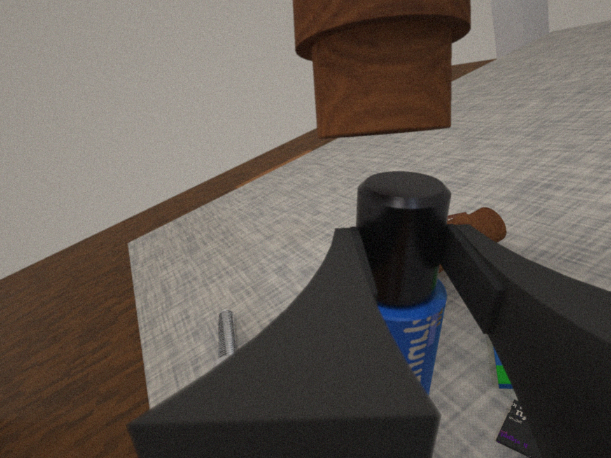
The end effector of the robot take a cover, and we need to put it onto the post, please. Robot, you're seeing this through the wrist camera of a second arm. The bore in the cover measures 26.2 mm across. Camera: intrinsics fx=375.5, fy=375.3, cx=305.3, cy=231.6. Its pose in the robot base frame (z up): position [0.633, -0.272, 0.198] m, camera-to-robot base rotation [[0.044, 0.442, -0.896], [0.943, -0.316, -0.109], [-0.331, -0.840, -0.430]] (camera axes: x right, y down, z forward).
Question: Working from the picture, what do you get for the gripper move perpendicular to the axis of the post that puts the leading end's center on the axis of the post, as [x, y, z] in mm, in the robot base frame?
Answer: [2.1, 6.2, -2.0]

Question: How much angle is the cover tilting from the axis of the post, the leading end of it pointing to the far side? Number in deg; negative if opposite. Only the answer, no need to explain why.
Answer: -14

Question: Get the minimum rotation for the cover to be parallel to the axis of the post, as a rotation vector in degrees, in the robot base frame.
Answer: [-2, 14, -5]

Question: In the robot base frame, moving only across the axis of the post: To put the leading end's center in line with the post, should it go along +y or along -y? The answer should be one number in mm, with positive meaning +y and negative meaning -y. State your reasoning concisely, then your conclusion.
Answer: Move right ≈ 6.8 mm, along [0.27, 0.91, -0.30]
Move to the far side ≈ -0.3 mm, along [-0.96, 0.26, -0.06]
y: 6.8 × 0.91 + -0.3 × 0.26 = 6.1 mm
So: +6.1

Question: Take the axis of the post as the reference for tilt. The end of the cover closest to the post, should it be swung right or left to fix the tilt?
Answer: It should be swung left.

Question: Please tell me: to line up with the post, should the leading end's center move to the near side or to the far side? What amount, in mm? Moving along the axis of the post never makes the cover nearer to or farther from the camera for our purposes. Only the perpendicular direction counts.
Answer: 0.3 mm to the near side

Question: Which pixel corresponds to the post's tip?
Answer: (403, 183)

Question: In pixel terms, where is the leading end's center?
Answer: (381, 133)

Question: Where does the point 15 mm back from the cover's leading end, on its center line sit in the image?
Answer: (380, 72)

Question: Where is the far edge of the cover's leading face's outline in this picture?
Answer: (385, 134)

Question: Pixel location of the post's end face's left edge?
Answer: (365, 181)

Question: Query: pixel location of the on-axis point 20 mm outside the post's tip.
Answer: (411, 107)

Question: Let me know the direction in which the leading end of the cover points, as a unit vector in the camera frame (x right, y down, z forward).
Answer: [0.08, 0.97, 0.22]

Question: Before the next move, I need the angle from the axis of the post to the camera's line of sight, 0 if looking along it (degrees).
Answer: 70

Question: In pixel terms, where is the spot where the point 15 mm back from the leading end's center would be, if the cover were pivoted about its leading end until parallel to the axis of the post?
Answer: (386, 71)

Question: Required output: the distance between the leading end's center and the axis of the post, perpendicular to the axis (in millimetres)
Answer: 6.8
